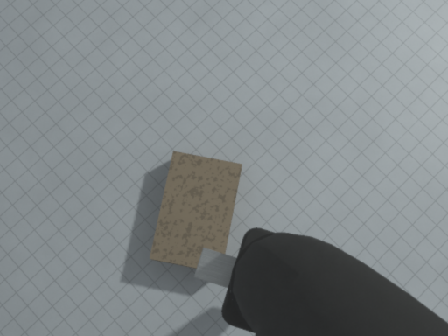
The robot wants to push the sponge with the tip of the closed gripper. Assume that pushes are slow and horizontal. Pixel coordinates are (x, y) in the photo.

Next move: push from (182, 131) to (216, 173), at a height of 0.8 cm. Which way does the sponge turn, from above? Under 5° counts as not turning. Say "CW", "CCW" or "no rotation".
CW

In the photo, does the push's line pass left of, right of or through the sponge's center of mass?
Right of it

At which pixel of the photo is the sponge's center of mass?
(197, 212)

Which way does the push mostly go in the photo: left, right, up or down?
down
